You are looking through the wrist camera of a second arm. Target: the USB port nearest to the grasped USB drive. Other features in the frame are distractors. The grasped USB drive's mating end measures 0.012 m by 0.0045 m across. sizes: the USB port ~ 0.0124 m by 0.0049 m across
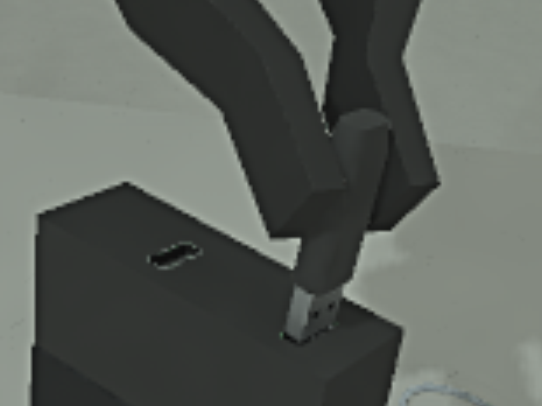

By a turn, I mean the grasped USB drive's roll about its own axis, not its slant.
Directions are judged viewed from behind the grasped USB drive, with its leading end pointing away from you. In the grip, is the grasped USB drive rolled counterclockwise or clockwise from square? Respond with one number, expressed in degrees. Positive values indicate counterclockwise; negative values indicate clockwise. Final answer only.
23
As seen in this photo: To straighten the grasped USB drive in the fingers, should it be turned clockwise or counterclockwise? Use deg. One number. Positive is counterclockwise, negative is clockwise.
-23
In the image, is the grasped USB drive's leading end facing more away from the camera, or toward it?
Away
